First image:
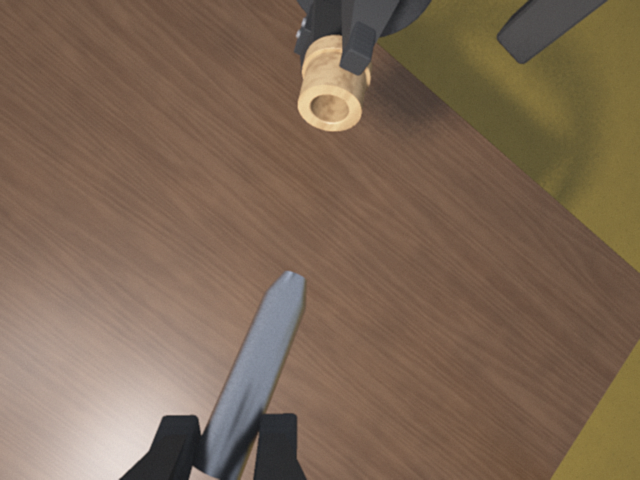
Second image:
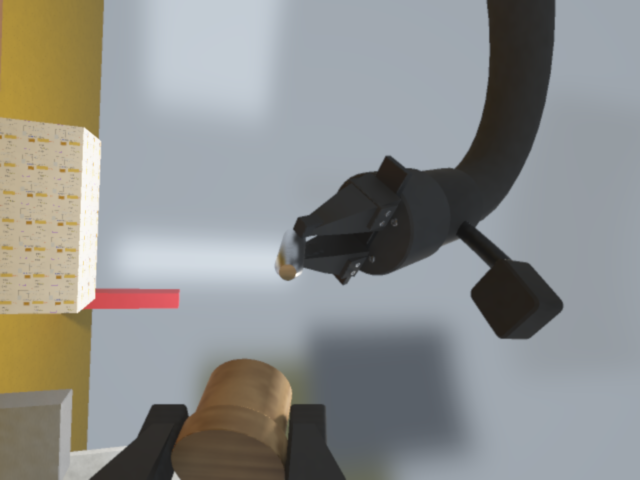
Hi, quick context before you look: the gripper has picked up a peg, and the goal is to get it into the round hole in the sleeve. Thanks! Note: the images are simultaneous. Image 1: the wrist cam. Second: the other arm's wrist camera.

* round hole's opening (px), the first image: (329, 109)
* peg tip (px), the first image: (295, 276)
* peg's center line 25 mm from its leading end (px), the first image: (263, 353)
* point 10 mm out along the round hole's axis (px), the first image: (325, 130)
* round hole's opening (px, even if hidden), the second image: (250, 390)
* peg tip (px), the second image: (287, 272)
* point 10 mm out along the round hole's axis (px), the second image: (257, 366)
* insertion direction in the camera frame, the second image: [-0.07, 0.44, -0.90]
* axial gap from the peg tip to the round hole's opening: 70 mm
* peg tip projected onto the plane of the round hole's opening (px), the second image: (255, 392)
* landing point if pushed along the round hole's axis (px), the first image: (329, 106)
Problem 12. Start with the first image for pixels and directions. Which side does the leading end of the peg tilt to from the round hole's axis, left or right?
right
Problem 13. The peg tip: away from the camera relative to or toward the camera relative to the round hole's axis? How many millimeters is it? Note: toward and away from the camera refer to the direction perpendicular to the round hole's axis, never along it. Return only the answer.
2 mm toward
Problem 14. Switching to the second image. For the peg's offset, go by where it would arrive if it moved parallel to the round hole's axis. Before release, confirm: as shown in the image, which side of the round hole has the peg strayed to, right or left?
Right
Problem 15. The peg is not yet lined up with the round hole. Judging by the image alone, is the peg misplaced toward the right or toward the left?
Toward the right
